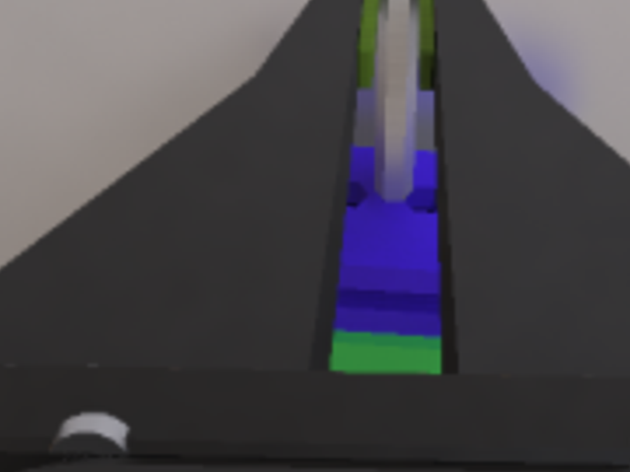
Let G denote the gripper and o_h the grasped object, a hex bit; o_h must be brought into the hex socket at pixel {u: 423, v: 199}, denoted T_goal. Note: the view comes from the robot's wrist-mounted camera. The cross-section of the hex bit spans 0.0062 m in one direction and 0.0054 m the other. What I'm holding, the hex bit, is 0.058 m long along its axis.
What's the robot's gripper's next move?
Swing the hex bit's tail end 3° right, pivoting on its tip. Shift the hex bit 5.0 mm right. Then slide it straight in.
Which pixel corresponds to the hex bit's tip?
(393, 191)
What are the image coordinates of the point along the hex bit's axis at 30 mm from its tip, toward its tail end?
(398, 20)
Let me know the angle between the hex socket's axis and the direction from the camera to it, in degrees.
53°
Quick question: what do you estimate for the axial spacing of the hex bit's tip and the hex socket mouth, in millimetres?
1.2 mm
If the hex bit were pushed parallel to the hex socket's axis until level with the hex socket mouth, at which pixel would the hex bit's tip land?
(393, 197)
